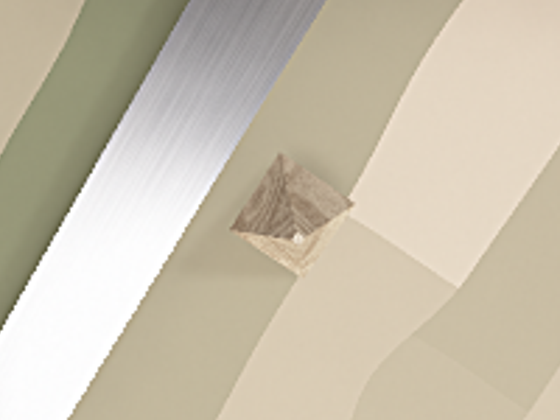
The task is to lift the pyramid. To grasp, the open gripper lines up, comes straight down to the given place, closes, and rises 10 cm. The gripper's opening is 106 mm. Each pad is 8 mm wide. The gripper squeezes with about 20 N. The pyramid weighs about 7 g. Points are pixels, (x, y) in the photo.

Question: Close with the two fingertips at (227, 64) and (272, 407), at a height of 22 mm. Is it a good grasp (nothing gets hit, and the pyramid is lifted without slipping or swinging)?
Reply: No.
